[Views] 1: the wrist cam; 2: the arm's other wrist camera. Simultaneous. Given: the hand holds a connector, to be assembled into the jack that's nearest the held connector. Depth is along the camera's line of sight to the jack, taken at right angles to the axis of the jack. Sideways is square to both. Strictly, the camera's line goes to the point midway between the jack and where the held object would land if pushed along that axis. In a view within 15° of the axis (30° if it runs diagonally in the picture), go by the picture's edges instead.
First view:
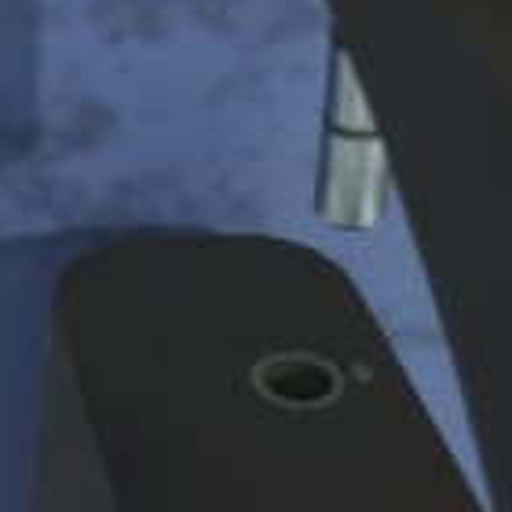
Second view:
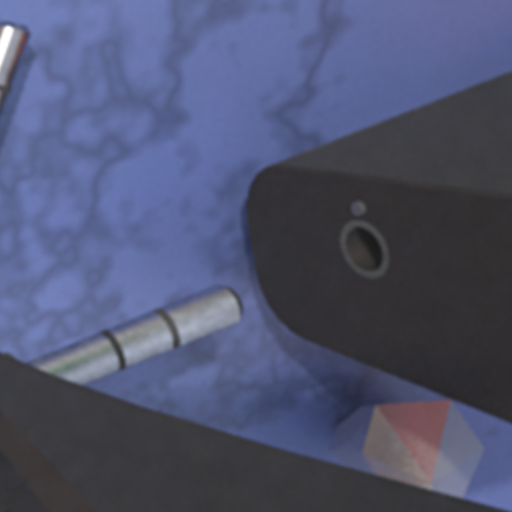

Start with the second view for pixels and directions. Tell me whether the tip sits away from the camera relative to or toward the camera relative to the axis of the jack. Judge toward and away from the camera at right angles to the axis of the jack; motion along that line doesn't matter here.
Toward

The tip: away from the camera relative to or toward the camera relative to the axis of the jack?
Toward

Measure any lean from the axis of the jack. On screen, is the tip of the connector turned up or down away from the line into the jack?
up
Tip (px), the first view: (348, 216)
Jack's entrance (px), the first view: (297, 380)
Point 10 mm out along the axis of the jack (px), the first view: (314, 289)
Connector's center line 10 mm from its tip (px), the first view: (360, 111)
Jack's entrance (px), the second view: (364, 249)
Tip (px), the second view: (232, 301)
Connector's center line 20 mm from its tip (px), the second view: (89, 359)
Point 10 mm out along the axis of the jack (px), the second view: (288, 276)
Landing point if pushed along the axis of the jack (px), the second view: (379, 247)
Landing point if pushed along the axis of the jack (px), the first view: (314, 398)
